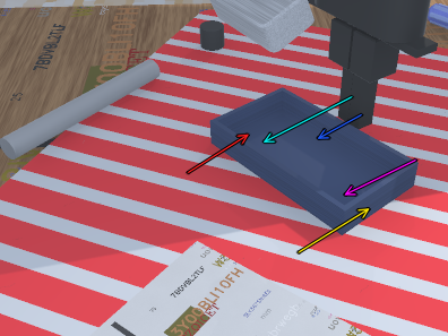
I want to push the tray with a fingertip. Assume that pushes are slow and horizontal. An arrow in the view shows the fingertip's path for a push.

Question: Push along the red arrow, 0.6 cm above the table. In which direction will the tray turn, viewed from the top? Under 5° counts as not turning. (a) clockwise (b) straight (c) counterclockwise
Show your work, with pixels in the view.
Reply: The push goes from (187, 172) to (247, 135).
In the view, it goes mostly right.
The center of mass is at (308, 156).
The push's line passes above the center of mass.
Pushing right, above the center of mass, turns it clockwise.
Answer: a
